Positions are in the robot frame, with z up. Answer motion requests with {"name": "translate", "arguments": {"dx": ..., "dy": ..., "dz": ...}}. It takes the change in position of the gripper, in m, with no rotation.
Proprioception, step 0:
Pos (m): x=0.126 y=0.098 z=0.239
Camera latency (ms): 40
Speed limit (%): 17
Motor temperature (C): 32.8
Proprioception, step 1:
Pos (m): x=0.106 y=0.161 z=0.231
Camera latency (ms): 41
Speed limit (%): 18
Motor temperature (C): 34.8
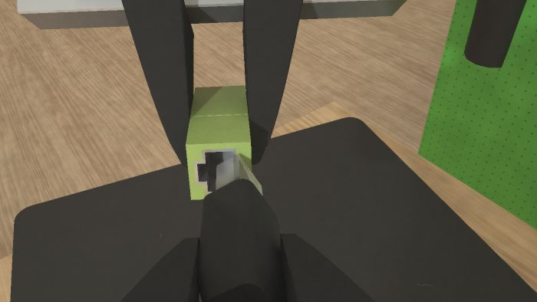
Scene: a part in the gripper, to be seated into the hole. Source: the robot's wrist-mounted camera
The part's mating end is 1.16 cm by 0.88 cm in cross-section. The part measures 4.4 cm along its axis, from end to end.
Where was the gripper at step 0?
x=0.126 y=0.098 z=0.239
